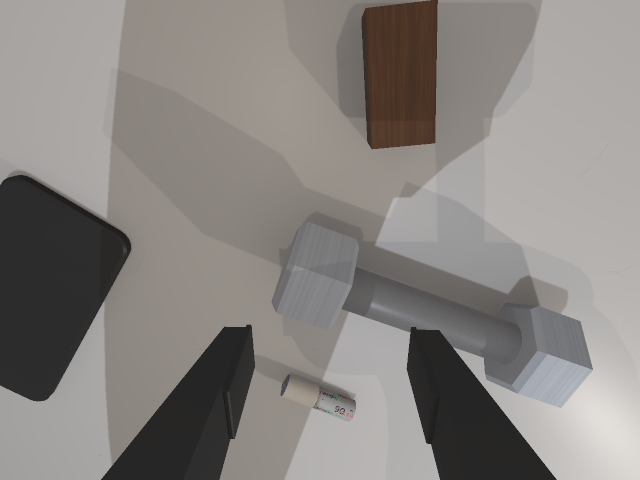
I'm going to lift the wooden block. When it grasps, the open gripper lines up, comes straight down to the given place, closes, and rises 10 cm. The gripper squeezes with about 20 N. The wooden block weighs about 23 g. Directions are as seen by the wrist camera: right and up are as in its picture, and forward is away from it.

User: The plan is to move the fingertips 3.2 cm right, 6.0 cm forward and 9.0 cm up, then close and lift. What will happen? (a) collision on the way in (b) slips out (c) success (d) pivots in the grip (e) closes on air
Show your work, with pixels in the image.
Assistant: Open fingertips: (339, 129) and (443, 129)
Their height above the table: 0.8 cm
Way in: clear.
The fingers overlap it by 1.6 cm from their tips.
Width at the pads: 2.8 cm
Once gripped, the pads press on it head-on.
Weight: about 23 g
Center of mass: (397, 80), 2.3 cm horizontally from the middle of where it's gripped
The pads can hold that.
Answer: c

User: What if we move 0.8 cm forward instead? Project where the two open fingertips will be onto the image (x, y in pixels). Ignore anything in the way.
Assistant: (257, 339) and (403, 341)

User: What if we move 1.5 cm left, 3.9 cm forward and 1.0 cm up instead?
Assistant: (234, 296) and (351, 297)

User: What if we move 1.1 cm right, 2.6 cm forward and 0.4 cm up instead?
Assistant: (291, 317) and (419, 319)

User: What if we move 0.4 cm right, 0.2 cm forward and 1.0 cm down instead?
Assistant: (266, 374) and (419, 377)

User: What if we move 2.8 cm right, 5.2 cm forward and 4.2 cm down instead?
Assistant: (331, 404) and (440, 406)

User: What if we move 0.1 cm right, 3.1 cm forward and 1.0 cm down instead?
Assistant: (270, 348) and (393, 350)

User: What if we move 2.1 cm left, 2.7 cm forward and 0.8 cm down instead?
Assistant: (214, 345) and (340, 347)
